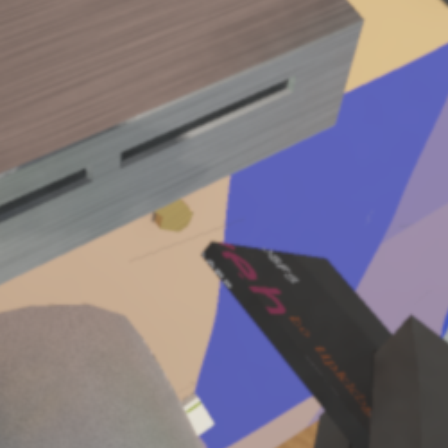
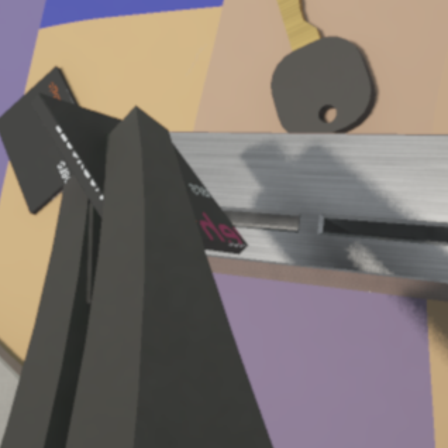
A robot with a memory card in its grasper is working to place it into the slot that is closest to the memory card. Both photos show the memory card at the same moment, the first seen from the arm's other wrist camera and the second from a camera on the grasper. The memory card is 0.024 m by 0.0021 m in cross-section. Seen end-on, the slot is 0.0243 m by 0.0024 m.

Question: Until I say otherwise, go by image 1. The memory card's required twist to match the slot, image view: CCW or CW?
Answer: CCW

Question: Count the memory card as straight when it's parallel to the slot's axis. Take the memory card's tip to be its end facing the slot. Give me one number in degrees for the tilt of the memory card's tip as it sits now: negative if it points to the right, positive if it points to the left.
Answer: +3°

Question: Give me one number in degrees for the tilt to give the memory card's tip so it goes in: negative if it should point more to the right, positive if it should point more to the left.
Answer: -3°

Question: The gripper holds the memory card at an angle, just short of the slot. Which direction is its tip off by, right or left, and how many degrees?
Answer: Left, 3 degrees

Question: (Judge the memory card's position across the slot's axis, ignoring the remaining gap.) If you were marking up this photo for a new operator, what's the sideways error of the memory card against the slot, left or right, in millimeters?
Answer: Left, 4.4 mm

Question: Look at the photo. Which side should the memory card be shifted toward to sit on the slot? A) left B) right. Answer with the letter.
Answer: B

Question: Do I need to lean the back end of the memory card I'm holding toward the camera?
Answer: No.

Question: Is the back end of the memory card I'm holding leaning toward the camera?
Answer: Yes.

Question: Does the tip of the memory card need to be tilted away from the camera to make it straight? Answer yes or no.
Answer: no

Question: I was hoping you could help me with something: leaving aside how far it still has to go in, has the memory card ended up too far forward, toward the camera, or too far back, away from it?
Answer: forward

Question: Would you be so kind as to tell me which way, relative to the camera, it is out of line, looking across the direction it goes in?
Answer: Toward the camera
